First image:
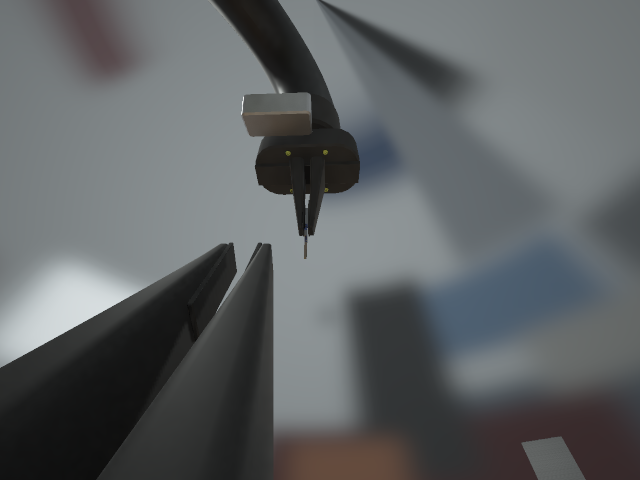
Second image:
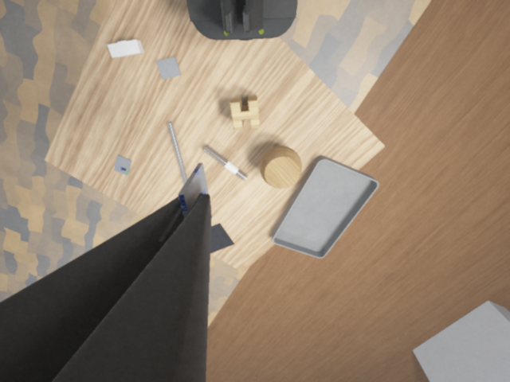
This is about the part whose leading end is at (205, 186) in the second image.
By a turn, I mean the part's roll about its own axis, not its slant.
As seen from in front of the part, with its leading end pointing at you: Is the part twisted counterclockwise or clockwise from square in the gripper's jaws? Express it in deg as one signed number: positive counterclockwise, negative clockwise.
-5

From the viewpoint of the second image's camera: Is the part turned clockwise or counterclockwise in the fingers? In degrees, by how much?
counterclockwise, 5°

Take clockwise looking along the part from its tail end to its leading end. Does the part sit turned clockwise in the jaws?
no
